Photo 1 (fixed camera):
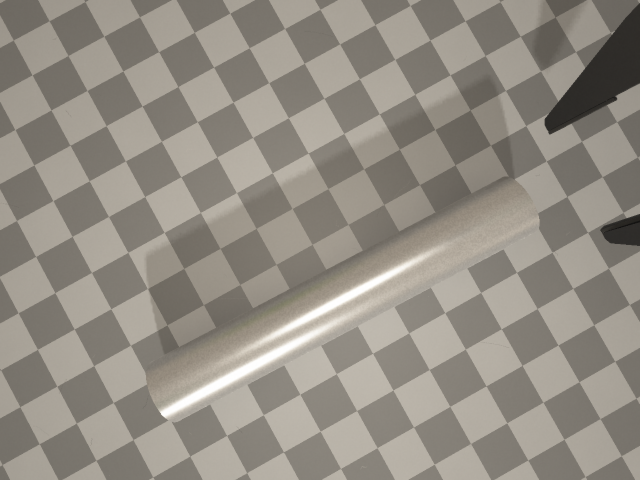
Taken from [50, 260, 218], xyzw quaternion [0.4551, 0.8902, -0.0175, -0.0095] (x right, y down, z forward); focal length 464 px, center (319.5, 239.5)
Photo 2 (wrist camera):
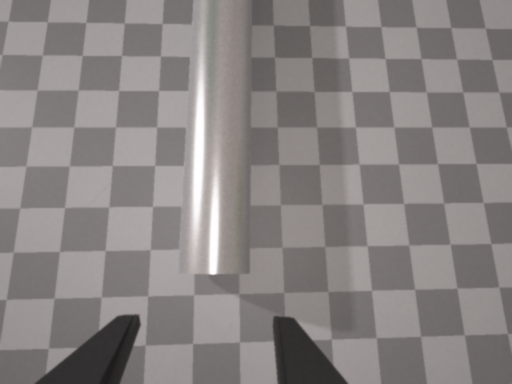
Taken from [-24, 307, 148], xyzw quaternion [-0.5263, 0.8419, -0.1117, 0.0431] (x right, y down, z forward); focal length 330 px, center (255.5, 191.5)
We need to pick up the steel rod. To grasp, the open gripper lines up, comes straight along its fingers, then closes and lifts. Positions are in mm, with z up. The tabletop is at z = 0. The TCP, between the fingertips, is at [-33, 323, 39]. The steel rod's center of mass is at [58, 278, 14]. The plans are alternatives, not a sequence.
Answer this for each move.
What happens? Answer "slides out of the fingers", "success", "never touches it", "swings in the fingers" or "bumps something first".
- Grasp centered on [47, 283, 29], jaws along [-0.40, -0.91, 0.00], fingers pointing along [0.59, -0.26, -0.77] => slides out of the fingers
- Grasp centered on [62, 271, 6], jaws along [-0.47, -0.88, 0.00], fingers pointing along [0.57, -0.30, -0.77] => success
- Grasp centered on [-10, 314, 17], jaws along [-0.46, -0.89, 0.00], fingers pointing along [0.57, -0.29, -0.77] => swings in the fingers
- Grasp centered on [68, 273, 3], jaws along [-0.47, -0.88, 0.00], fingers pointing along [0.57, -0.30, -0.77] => success
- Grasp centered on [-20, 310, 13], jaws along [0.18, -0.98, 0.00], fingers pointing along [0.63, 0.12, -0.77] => slides out of the fingers
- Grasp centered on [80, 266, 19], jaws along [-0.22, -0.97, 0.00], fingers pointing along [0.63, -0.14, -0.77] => slides out of the fingers
